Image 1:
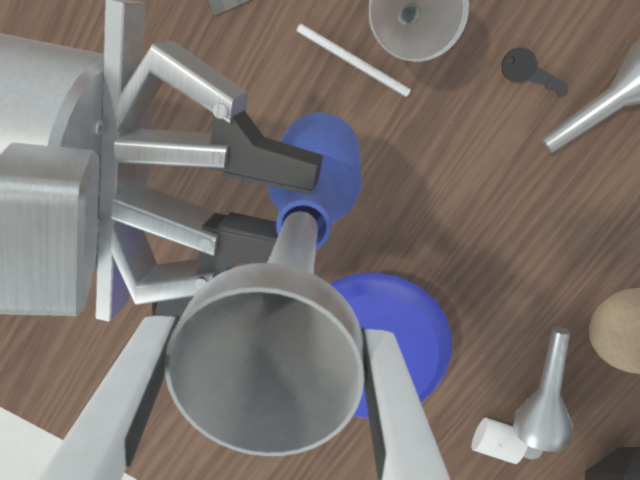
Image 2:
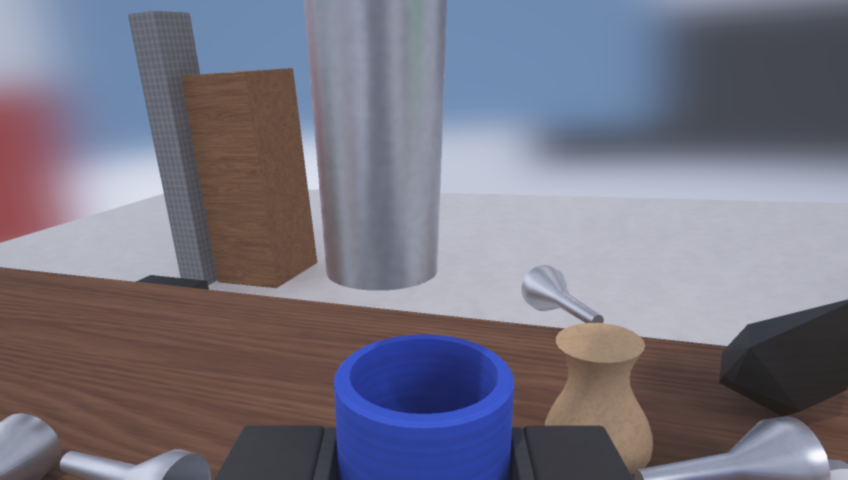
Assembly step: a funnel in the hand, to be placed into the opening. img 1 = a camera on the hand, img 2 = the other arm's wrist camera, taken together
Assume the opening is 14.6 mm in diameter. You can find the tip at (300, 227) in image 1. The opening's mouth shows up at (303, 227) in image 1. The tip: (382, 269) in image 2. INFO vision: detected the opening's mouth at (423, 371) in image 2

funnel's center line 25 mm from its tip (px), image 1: (291, 262)
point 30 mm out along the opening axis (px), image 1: (294, 266)
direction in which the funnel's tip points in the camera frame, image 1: [0.06, -0.37, 0.93]
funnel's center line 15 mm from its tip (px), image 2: (378, 102)
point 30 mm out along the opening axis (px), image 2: (423, 51)
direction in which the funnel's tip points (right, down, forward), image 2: [0.00, 0.96, 0.29]
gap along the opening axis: 1.09 cm
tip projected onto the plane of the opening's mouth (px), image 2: (384, 375)
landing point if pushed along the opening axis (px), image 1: (303, 215)
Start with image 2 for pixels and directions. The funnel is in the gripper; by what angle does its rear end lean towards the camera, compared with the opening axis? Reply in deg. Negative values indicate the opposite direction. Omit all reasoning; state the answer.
0
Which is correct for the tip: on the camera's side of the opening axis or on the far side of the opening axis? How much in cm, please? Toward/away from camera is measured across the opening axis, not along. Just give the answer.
0.06 cm to the camera's side
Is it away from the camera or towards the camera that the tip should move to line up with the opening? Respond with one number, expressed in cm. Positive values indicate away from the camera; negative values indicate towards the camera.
0.06
